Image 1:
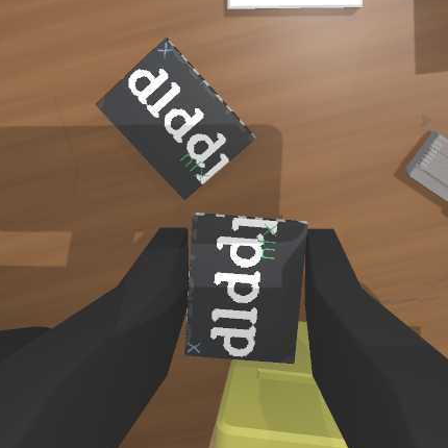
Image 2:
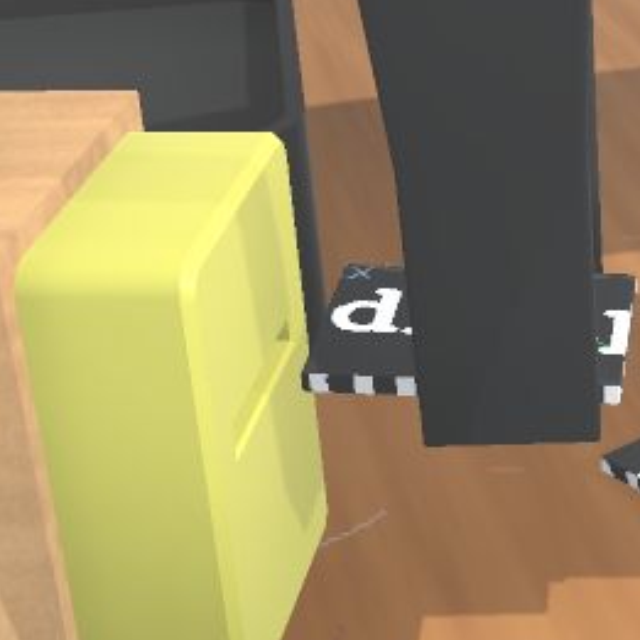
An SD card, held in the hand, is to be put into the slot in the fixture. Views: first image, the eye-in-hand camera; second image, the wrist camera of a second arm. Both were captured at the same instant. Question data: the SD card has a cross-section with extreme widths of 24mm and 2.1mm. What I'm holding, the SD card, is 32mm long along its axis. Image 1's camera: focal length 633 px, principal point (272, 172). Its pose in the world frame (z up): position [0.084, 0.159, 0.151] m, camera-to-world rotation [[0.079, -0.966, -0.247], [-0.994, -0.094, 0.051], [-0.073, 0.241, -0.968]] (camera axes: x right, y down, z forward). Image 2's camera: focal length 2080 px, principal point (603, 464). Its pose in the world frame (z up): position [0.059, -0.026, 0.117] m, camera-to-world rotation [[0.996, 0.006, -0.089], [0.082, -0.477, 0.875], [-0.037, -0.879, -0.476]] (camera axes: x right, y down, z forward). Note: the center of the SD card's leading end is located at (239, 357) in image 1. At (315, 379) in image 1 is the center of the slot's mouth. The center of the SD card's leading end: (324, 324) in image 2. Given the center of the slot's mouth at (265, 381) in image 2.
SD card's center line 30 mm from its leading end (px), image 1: (249, 227)
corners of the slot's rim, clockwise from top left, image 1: (259, 369), (372, 382), (374, 390), (258, 377)
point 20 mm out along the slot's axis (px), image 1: (325, 294)
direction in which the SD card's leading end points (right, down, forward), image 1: [-0.08, 0.97, 0.21]
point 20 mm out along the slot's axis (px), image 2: (469, 381)
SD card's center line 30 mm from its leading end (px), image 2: (609, 335)
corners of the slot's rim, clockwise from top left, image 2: (291, 314), (294, 340), (237, 454), (234, 426)
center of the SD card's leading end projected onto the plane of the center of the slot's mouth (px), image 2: (304, 324)
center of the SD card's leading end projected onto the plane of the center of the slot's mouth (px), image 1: (239, 366)
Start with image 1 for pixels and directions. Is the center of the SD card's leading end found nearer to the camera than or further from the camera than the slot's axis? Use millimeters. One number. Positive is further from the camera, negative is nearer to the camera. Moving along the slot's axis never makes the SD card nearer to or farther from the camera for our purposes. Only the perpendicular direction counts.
2.0
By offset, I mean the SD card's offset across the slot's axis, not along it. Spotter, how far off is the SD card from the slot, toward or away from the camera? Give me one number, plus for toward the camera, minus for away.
-2.0 mm
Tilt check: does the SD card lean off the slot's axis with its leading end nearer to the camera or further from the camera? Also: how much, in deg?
nearer, 2.3 deg
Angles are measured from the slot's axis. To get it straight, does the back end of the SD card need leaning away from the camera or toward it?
Toward the camera
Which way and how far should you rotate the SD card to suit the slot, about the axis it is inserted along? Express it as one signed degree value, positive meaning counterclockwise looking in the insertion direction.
-4.0°
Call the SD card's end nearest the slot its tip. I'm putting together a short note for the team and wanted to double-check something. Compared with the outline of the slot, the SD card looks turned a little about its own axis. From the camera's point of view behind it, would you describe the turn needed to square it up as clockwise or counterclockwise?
Clockwise
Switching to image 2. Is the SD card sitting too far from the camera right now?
Yes
